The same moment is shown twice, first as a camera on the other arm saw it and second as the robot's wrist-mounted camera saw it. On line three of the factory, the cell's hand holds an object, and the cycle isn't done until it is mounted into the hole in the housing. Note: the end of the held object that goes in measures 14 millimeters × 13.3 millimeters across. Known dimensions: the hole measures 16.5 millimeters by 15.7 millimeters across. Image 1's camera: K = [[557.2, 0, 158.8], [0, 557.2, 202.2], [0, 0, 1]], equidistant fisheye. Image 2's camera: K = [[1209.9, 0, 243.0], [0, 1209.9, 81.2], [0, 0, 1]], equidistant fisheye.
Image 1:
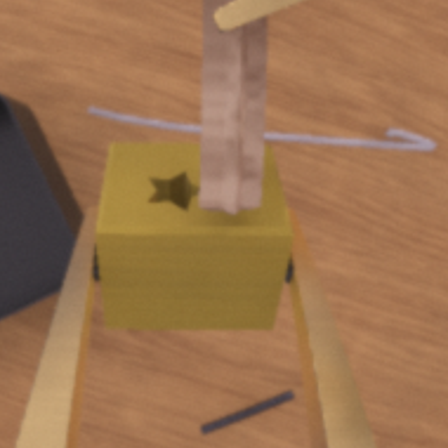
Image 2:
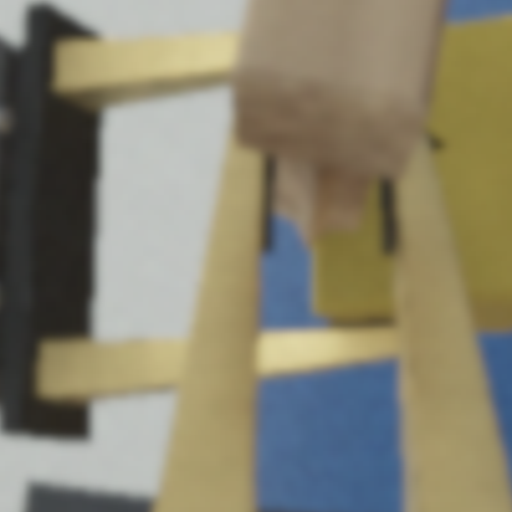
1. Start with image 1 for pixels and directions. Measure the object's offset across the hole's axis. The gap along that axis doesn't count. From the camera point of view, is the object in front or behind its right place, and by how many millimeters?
In front, 11 mm
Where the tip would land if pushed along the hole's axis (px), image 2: (325, 214)
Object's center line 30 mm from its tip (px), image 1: (232, 74)
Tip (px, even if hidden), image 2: (316, 208)
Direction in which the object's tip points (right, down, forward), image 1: [0.00, 0.96, 0.29]
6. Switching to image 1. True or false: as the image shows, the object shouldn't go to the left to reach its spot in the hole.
False
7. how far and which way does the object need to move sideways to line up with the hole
13 mm left
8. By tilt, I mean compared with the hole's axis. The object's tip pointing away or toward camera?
toward
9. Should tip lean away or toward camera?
away
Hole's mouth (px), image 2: (395, 136)
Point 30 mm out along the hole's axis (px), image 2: (335, 76)
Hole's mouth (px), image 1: (175, 190)
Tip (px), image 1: (228, 207)
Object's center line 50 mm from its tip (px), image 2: (331, 106)
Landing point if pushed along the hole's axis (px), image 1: (226, 222)
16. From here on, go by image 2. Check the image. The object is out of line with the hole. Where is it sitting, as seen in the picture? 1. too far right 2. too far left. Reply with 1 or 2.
2
